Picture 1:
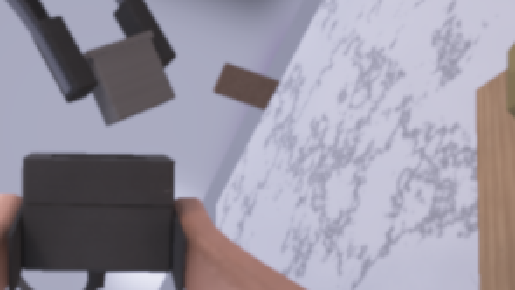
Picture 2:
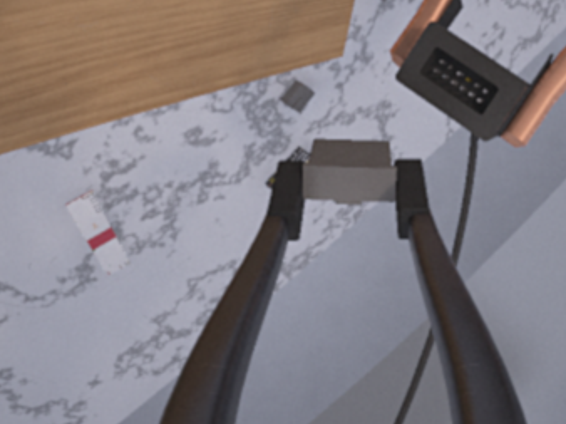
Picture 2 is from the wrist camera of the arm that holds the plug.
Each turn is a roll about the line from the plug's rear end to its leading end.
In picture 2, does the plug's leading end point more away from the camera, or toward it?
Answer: away
